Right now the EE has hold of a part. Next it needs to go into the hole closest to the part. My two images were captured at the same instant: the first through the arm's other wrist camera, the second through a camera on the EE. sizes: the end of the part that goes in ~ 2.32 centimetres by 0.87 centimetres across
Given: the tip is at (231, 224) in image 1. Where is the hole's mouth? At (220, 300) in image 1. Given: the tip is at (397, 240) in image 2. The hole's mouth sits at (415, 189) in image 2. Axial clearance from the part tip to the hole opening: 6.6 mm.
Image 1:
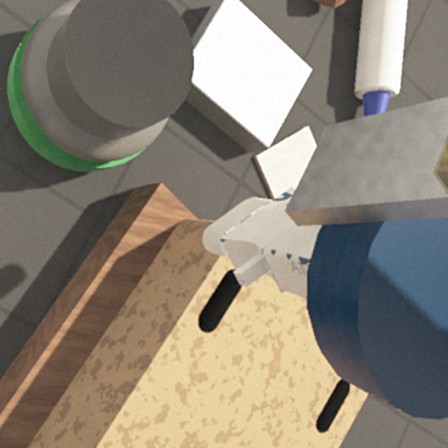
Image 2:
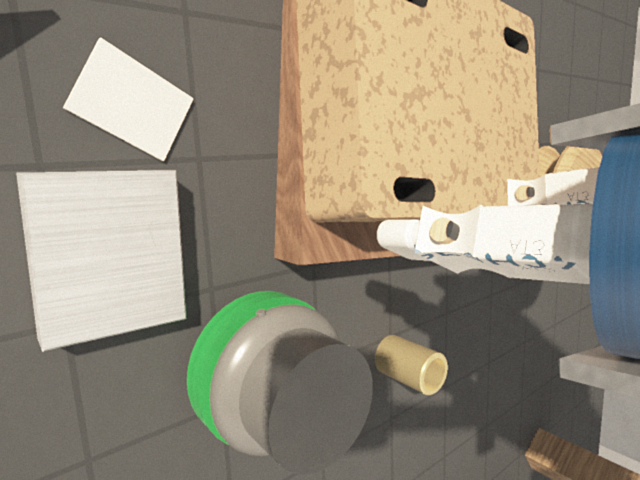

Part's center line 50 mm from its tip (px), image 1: (372, 255)
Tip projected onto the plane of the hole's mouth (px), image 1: (217, 223)
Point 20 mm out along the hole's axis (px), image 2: (463, 183)
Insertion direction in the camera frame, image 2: [-0.61, 0.02, 0.79]

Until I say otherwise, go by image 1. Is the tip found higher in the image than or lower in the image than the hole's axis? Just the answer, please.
Higher

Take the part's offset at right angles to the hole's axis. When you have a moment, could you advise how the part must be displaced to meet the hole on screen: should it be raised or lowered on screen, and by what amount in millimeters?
Lowered, 24 mm
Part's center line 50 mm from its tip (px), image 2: (569, 246)

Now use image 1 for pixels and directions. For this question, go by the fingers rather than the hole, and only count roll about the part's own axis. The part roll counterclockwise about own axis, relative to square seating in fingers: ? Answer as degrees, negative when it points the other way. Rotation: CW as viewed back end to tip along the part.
-18

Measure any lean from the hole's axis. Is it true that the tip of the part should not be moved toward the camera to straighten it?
No

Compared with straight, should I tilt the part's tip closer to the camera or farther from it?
Closer to the camera.

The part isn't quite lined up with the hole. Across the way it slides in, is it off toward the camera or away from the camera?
toward

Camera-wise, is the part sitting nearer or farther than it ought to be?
nearer

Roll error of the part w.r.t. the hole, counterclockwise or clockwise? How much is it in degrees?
Clockwise, 18 degrees

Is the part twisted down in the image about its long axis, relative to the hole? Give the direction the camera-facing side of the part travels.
No

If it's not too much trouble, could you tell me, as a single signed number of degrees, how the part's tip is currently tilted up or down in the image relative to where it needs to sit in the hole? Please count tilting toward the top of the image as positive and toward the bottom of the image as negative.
+5°

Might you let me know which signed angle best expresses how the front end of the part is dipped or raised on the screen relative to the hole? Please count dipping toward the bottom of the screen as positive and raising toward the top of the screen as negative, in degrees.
-5°
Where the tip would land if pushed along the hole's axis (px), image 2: (382, 240)
